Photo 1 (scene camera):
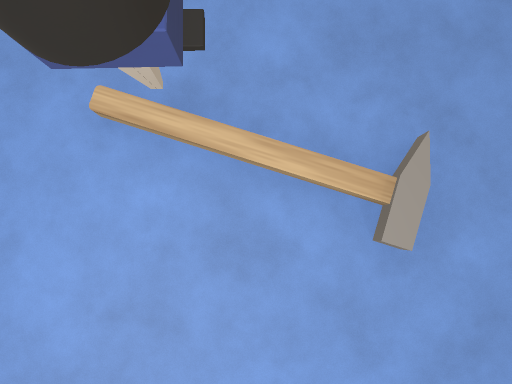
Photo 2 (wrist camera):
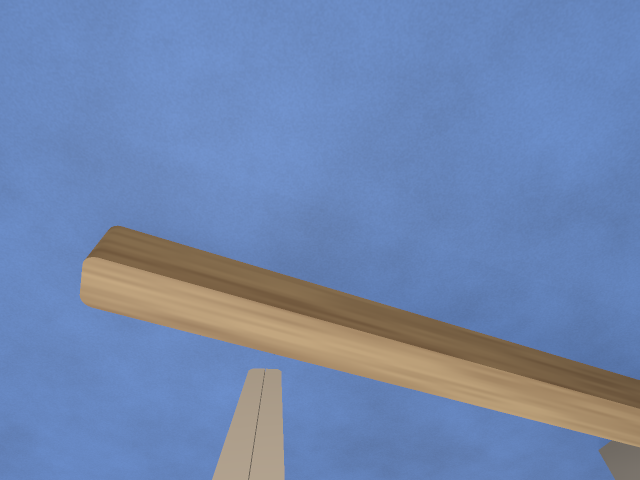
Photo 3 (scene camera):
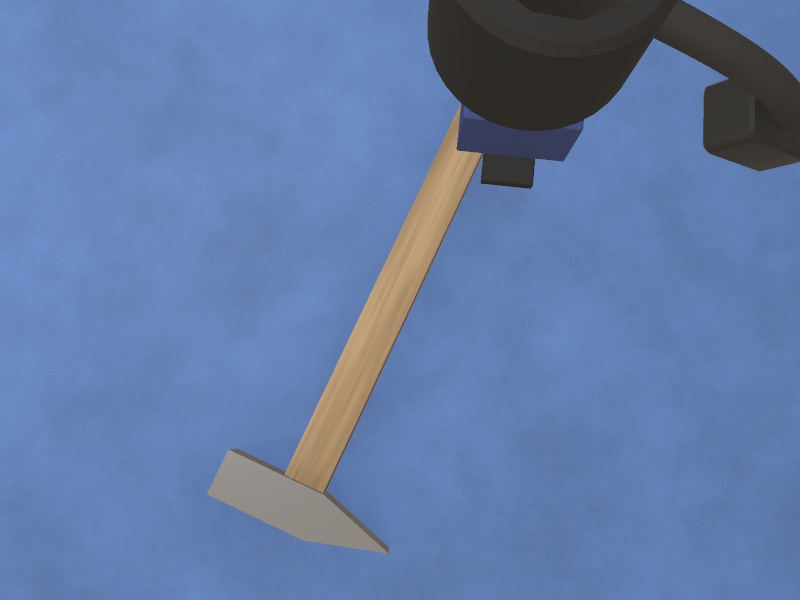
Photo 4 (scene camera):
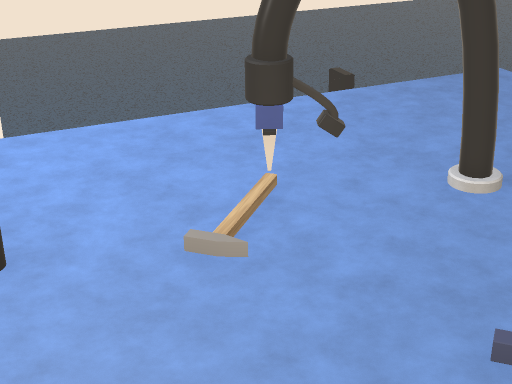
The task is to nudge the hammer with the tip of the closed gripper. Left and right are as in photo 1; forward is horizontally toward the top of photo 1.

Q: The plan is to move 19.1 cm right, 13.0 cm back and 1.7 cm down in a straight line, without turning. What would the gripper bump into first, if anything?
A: Nothing
